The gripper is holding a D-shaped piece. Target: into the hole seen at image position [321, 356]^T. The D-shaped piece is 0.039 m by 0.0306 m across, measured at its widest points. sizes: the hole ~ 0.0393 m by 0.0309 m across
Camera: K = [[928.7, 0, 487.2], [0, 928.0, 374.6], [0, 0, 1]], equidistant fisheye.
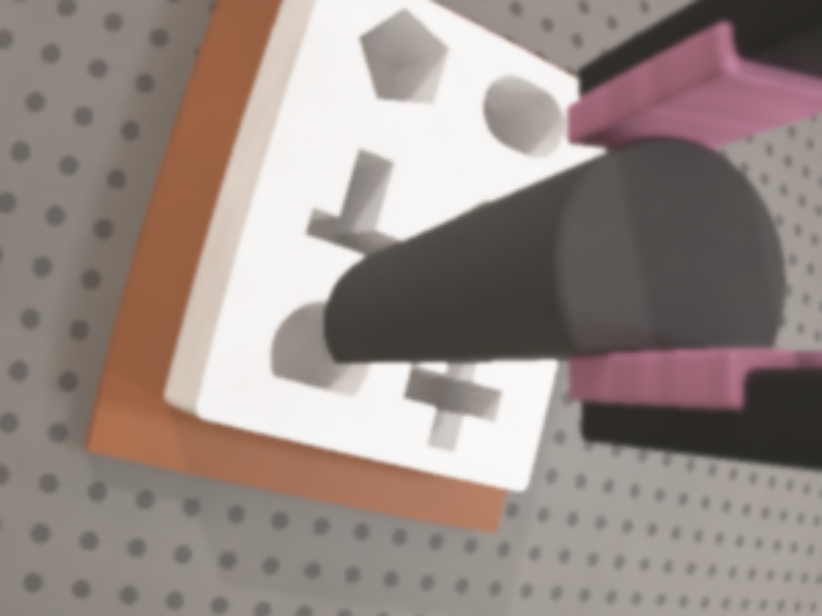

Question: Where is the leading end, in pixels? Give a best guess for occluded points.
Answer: (392, 323)
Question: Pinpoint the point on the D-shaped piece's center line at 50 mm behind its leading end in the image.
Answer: (459, 311)
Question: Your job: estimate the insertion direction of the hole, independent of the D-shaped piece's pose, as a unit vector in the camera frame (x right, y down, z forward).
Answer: [-0.56, -0.07, 0.82]
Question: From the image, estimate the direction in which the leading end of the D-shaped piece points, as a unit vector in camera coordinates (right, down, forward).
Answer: [-0.39, 0.00, 0.92]
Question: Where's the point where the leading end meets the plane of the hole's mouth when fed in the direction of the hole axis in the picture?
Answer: (283, 317)
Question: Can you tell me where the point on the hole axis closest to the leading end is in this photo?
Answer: (439, 373)
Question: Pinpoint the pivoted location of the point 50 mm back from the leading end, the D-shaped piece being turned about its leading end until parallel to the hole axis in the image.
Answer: (499, 329)
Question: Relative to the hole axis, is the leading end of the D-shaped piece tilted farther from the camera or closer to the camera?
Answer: farther
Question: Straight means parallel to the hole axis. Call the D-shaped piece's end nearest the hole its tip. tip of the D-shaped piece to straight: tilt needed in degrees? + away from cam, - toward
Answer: -12°
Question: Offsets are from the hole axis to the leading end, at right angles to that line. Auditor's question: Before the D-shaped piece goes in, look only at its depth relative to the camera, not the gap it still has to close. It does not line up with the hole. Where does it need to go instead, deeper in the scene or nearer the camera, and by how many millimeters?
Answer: Deeper in the scene, 16.2 mm
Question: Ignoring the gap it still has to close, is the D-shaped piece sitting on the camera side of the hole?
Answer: Yes
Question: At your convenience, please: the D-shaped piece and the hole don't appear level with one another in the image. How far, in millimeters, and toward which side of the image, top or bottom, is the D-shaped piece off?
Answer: Toward the top, 12.3 mm
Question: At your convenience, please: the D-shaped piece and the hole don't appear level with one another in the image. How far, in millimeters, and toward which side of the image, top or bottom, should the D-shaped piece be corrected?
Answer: Toward the bottom, 12.3 mm
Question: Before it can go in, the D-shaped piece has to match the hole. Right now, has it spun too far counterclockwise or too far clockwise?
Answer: counterclockwise
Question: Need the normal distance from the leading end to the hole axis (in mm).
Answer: 20.3 mm
